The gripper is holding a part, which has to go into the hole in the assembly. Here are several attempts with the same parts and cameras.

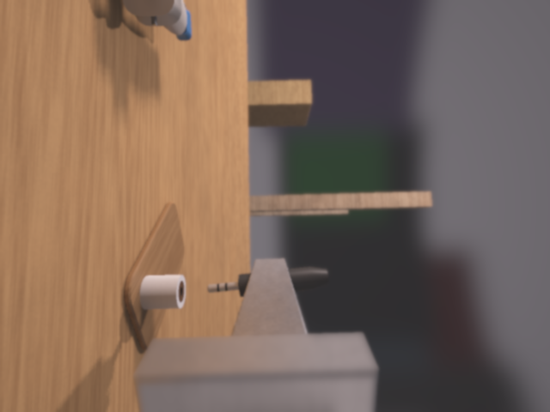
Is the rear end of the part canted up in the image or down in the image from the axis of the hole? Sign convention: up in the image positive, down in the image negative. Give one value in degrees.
4

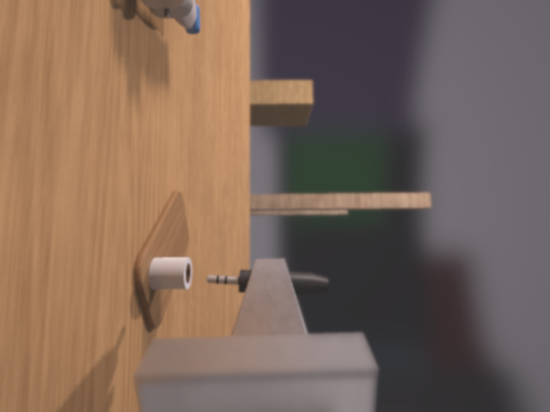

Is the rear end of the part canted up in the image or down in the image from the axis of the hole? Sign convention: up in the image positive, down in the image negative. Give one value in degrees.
-4

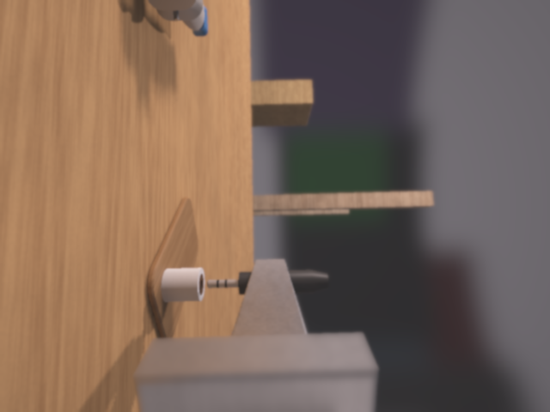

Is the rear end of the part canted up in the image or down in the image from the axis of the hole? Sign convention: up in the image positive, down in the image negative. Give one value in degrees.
0

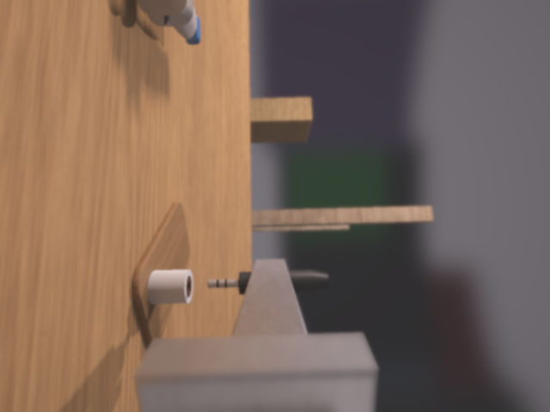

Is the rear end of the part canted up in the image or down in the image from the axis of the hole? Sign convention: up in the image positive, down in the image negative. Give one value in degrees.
0

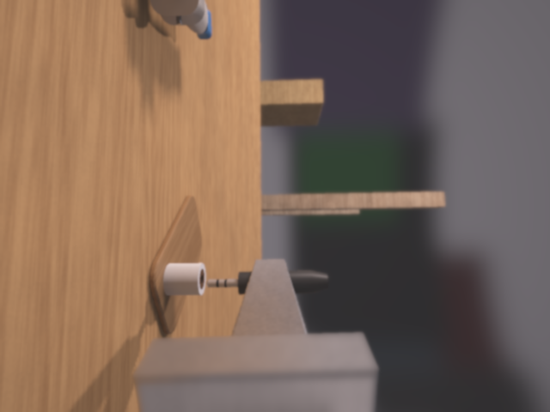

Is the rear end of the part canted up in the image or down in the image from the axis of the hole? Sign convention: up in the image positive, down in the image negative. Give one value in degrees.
0

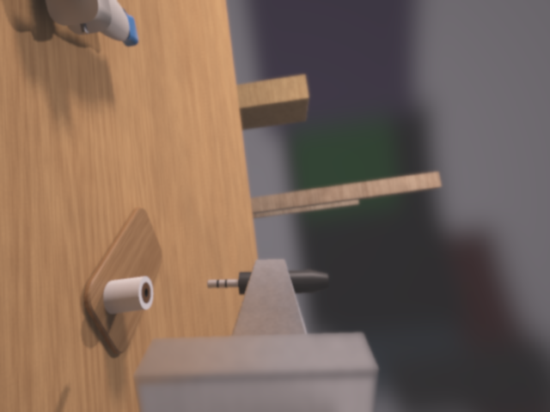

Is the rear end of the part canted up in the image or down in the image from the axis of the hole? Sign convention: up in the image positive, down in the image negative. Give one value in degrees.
-6

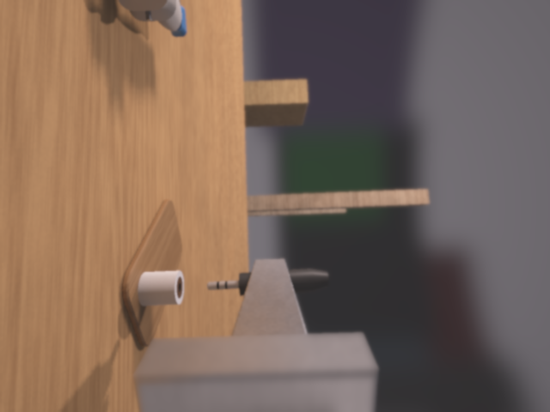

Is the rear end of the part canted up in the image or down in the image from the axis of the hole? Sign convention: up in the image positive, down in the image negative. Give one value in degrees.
1

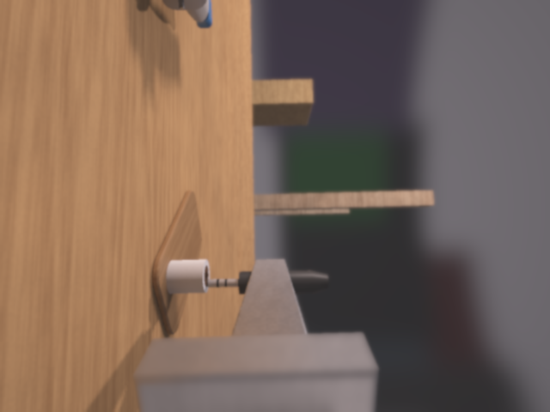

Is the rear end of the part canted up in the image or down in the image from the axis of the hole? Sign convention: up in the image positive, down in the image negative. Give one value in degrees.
-1
